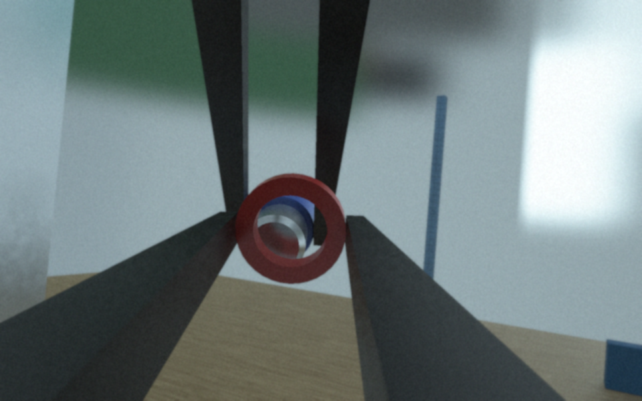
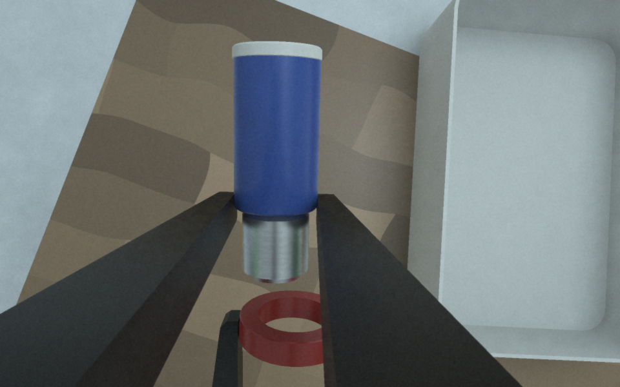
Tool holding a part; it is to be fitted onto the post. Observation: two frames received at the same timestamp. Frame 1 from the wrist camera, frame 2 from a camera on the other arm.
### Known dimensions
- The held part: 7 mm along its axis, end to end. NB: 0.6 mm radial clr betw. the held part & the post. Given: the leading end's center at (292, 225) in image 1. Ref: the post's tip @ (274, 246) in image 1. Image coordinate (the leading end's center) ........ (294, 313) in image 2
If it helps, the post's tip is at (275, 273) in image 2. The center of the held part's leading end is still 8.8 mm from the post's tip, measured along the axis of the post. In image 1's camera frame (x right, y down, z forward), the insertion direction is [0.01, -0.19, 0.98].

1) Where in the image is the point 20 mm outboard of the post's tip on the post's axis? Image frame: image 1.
(266, 266)

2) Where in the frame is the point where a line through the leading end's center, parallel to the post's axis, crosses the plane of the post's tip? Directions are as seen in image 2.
(295, 285)

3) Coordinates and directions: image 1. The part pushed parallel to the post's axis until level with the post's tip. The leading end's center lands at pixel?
(294, 218)

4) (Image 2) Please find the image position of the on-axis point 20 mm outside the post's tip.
(274, 332)

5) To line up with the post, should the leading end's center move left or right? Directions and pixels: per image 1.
left

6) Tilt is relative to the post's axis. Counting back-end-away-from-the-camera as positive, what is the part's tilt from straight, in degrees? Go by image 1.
2 degrees

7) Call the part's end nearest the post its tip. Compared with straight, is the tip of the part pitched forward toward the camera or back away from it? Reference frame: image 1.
The tip is pitched forward toward the camera.

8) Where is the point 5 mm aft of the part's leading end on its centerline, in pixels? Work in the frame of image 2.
(293, 328)

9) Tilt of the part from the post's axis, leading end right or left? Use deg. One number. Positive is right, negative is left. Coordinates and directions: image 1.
1

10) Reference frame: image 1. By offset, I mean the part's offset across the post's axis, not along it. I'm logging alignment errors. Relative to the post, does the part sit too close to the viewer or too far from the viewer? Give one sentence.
It sits too close to the viewer.

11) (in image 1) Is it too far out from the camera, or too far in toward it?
Too far in toward the camera, 11 mm.

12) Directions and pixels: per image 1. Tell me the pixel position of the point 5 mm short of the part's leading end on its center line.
(291, 229)

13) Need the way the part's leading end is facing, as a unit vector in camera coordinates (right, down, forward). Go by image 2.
[0.06, -0.97, -0.22]

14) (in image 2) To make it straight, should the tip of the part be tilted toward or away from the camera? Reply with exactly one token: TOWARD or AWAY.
AWAY

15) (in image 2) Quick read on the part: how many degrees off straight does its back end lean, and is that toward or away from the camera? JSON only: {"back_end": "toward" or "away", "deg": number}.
{"back_end": "away", "deg": 2}
